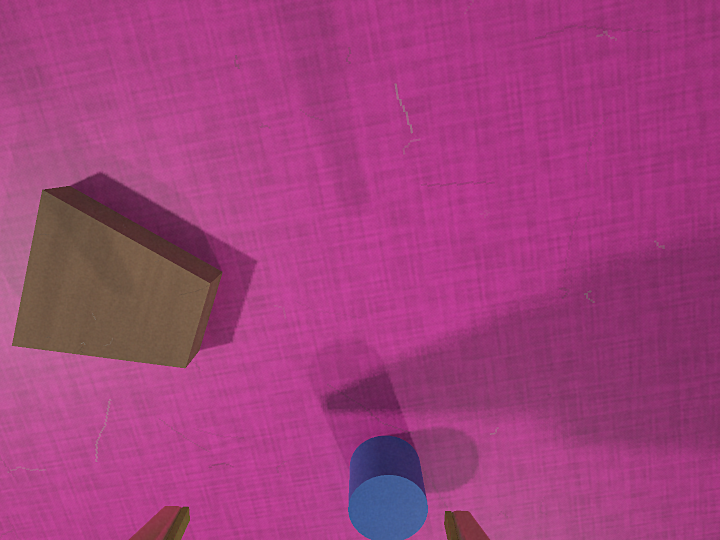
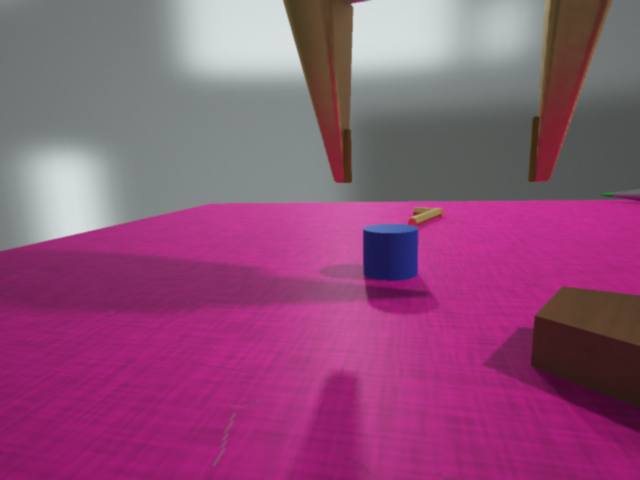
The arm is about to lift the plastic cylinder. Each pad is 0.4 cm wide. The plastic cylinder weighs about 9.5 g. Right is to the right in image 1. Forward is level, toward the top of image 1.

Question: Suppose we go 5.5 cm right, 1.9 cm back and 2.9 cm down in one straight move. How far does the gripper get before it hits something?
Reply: About 4.9 cm
